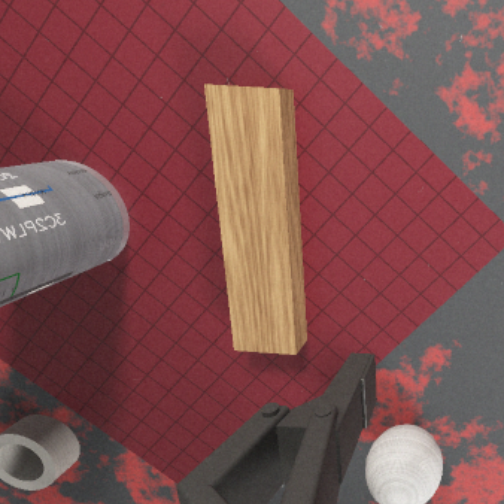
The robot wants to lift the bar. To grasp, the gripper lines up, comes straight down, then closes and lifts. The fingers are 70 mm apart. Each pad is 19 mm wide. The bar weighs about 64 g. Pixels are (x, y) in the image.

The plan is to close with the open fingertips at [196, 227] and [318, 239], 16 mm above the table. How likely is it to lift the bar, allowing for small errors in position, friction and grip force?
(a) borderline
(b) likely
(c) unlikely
a
